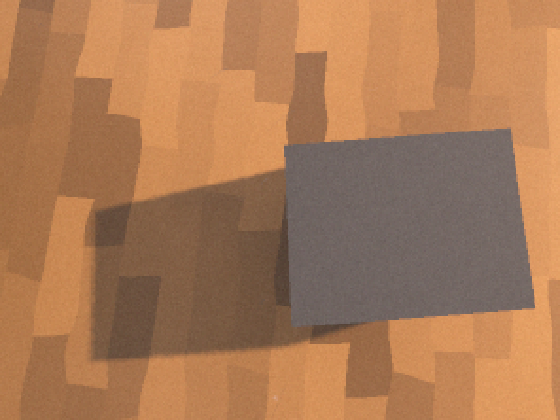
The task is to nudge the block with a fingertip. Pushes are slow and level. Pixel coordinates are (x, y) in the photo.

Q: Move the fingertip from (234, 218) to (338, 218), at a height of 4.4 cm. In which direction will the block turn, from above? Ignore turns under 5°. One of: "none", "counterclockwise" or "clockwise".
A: none
